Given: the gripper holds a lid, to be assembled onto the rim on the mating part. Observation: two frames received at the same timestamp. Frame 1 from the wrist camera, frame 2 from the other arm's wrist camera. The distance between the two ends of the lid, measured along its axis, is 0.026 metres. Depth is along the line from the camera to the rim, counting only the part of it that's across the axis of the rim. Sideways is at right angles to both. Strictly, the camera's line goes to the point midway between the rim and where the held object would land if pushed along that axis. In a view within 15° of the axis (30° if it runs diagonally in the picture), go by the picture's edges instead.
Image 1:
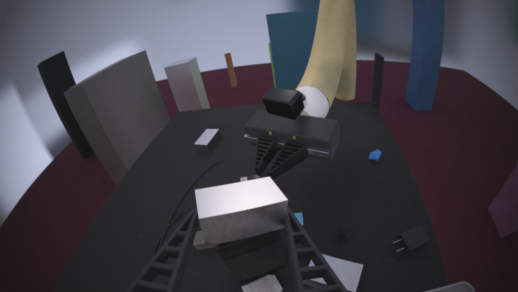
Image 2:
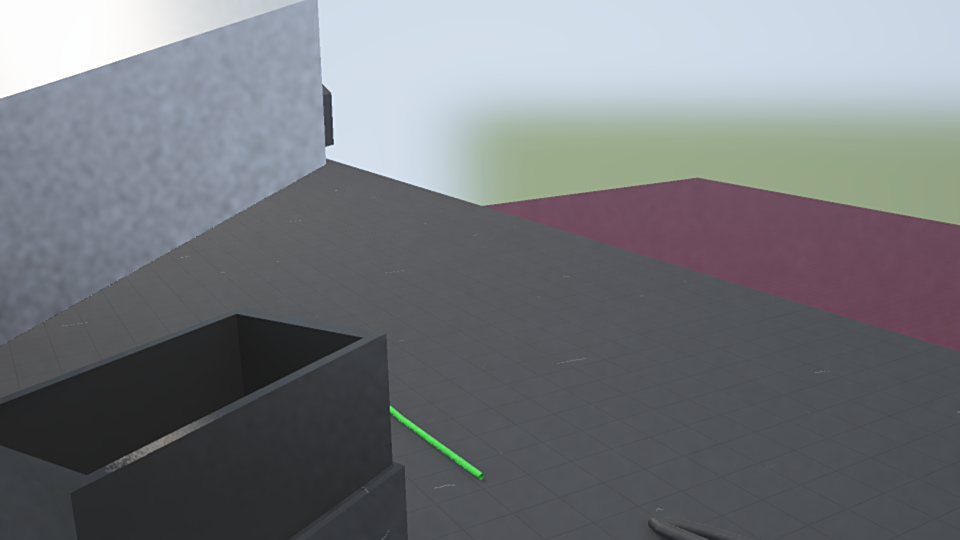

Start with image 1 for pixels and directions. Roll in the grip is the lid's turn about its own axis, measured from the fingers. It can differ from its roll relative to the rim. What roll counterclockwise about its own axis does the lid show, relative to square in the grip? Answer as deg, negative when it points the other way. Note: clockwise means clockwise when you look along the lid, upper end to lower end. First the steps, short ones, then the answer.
Across its lower end, its midline runs from (202, 230) to (276, 214)
Square in the fingers, that would run from (203, 221) to (279, 221)
So it's rolled about 18° counterclockwise
=> 18
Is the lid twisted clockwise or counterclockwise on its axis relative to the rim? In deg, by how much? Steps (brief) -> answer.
Across its lower end, its midline runs from (202, 230) to (276, 214)
Matched to the rim, that would run from (202, 229) to (277, 214)
So it's rolled about 1° counterclockwise
=> 1° counterclockwise
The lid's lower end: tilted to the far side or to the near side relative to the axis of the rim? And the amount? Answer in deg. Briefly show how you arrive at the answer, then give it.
Lower end at (241, 222)
20 mm back along its center line: (239, 202)
If it were straight, that would be at (234, 207)
The difference has a component of 3.9 px to the far side
At about 1.08 px/mm, that's 3.9 / 1.08 = 3.6 mm
Its upper end leans asin(3.6 / 20) = 10° that way, so its lower end points to the near side
=> 10° to the near side
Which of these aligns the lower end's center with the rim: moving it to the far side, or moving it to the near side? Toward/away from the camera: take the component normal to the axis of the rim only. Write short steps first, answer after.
Image 1: lower end at (241, 222), rim at (242, 225)
Image 2: lower end at (97, 210), rim at (178, 376)
Let g be the gap along the axis, d the offset away from image 1's camera, and s the offset to the right in image 1
s ≈ -0.1 mm
In image 1 it looks 2.6 mm out along the axis: 0.56 g + 0.83 d = 2.6
In image 2 it looks 24.5 mm out along the axis: 0.94 g - 0.26 d - 0.23 s = 24.5
Solving: g = 22.7 mm, d = -12.2 mm
=> Far side
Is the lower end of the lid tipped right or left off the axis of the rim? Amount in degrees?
13° left
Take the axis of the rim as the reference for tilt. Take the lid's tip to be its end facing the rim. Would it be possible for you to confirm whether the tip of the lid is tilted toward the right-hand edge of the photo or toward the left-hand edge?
It is tilted toward the left-hand edge.
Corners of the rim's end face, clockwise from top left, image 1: (209, 222), (266, 202), (278, 227), (216, 250)
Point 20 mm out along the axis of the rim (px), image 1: (237, 213)
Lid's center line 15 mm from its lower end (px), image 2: (77, 109)
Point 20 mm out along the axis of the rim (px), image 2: (162, 238)
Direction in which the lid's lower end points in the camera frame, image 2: [-0.04, 0.85, 0.52]
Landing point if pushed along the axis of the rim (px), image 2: (118, 363)
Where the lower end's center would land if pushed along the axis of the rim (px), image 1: (246, 236)
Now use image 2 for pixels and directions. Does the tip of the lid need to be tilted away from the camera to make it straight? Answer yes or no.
no
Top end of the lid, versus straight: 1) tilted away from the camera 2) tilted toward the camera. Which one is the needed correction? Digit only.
1
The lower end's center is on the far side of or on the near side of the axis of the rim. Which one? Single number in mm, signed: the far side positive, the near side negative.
9.3
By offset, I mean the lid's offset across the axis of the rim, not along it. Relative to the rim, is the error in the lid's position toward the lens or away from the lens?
Away from the lens
